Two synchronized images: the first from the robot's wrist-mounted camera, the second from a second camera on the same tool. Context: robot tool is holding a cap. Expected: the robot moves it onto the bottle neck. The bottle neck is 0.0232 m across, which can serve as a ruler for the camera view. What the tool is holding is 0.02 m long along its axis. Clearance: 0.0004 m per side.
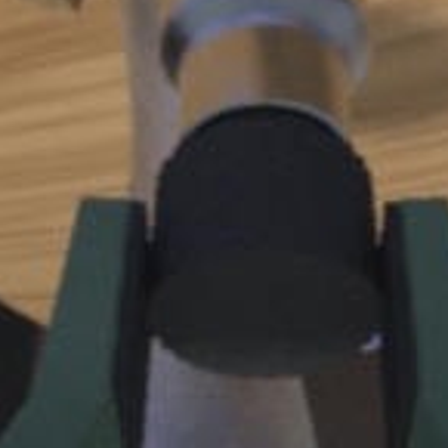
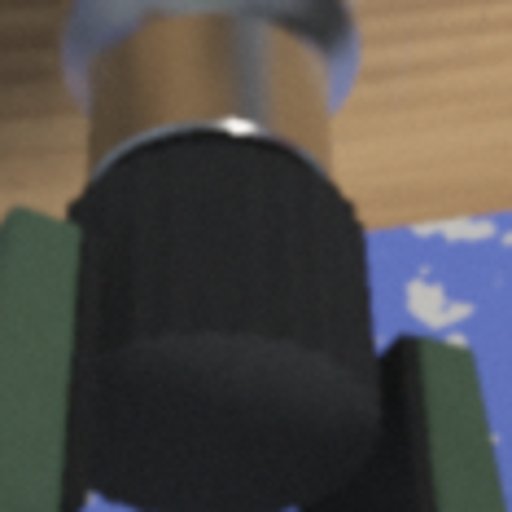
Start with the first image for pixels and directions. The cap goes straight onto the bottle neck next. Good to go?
Yes. It's lined up and straight, so guide it straight on.
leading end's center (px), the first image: (264, 191)
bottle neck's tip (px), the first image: (264, 162)
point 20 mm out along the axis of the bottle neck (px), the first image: (264, 283)
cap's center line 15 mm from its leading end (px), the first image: (265, 283)
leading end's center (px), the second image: (211, 250)
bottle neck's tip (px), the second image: (210, 212)
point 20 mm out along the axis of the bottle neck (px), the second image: (210, 385)
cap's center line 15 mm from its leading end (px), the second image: (210, 382)
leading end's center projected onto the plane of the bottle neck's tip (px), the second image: (211, 211)
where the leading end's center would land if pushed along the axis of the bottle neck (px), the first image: (264, 163)
